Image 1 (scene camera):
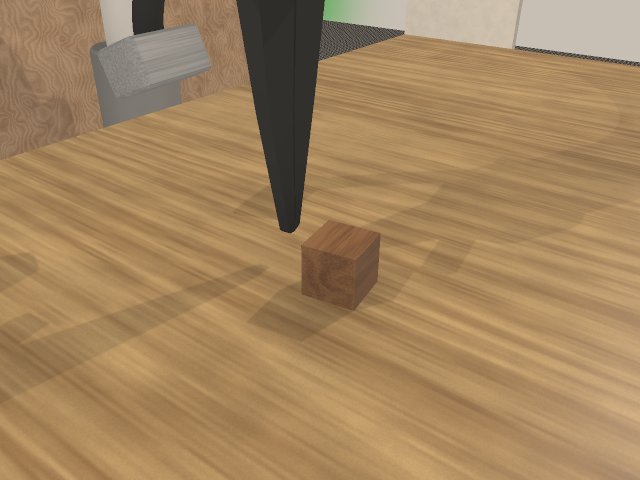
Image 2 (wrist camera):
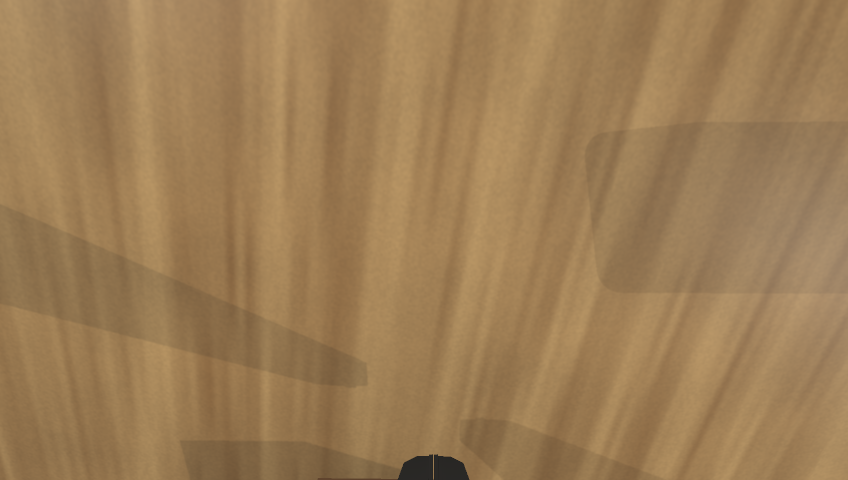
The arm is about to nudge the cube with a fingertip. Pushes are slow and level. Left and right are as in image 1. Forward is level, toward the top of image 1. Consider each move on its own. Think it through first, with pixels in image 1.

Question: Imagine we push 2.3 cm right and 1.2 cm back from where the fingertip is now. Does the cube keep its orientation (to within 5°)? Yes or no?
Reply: Center of mass: [340, 263]
Path: [290, 230] to [336, 242]
Looking along the push, its line passes 1.3 cm left of the center of mass.
Pushing on the left turns it clockwise.
Answer: No

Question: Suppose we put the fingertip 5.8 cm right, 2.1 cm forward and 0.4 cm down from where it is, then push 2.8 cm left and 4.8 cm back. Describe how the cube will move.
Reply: Center of mass: [340, 263]
Path: [402, 217] to [353, 267]
Looking along the push, its line passes 0.5 cm left of the center of mass.
Pushing on the left turns it clockwise.
Answer: It slides, and turns clockwise by about 20° (seen from above).

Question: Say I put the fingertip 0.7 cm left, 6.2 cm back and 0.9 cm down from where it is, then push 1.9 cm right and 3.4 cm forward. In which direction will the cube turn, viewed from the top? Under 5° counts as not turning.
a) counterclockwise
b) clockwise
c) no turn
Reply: Center of mass: [340, 263]
Path: [265, 325] to [312, 277]
Looking along the push, its line passes 1.1 cm left of the center of mass.
Pushing on the left turns it clockwise.
Answer: b

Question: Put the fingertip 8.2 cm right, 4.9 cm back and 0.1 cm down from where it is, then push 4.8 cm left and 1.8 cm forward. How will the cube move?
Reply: Center of mass: [340, 263]
Path: [480, 290] to [361, 266]
The line of the push goes through the center of mass.
That leaves almost no lever to turn it.
Answer: It slides along with almost no turn.

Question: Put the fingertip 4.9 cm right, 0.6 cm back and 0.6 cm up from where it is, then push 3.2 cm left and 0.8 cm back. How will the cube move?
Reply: Center of mass: [340, 263]
Path: [391, 226] to [324, 233]
Looking along the push, its line passes 1.4 cm right of the center of mass.
Pushing on the right turns it counterclockwise.
Answer: It slides, and turns counterclockwise by about 30° (seen from above).
